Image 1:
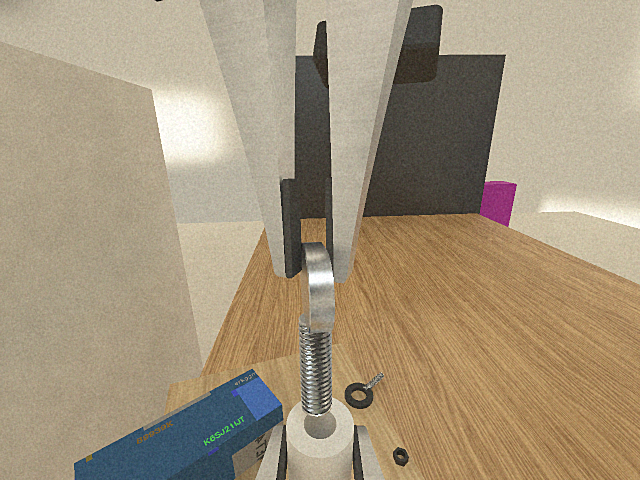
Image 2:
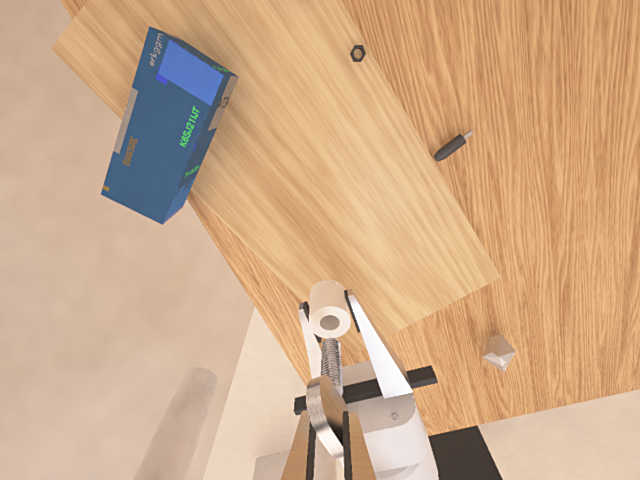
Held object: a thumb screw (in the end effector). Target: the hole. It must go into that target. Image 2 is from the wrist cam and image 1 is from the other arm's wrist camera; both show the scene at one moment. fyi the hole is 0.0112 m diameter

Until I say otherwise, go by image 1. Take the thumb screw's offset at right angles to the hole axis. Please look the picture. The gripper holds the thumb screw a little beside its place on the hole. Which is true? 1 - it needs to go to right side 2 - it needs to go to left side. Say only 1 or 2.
1
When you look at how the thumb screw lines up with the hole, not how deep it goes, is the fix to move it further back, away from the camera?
Yes
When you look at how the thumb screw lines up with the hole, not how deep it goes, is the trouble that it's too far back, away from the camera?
No
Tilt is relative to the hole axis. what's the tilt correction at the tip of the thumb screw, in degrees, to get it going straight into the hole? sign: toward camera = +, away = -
-7°
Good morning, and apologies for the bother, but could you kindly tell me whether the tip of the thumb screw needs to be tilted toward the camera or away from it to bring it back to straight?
Away
